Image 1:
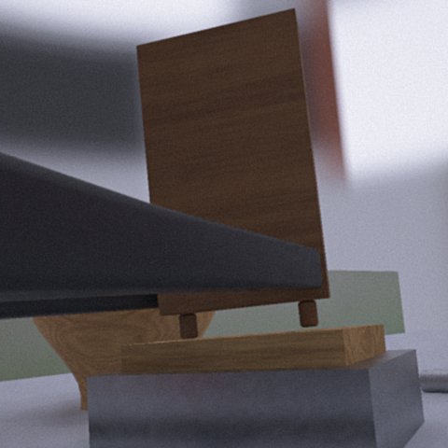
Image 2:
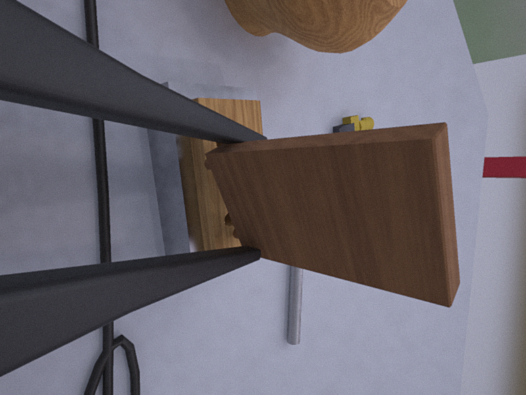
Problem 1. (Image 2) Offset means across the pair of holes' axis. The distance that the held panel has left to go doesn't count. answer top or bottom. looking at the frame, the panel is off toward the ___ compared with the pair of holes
bottom
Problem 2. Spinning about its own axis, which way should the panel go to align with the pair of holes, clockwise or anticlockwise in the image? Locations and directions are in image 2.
It should go clockwise.
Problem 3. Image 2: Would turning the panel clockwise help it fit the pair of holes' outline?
Yes.
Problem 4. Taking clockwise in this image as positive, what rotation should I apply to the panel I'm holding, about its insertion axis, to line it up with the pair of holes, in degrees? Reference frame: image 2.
+18°
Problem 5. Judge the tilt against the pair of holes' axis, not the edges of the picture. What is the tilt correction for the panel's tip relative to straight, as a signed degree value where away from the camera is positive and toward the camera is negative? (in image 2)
-2°
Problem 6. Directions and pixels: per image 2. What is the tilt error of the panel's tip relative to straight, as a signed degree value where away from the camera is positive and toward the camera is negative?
+2°
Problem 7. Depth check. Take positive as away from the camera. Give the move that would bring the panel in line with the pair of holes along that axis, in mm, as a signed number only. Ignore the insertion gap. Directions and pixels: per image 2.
+1.8
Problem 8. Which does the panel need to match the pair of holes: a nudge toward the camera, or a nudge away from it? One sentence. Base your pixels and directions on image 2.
It needs a nudge away from the camera.
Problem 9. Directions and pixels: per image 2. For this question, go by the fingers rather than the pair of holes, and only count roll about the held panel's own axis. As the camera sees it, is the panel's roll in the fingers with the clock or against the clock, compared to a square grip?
against the clock
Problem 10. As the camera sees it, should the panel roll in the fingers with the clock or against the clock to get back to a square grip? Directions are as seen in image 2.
with the clock
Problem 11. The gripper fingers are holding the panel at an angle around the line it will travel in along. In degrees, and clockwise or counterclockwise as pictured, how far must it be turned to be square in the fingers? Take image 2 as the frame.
31 degrees, clockwise
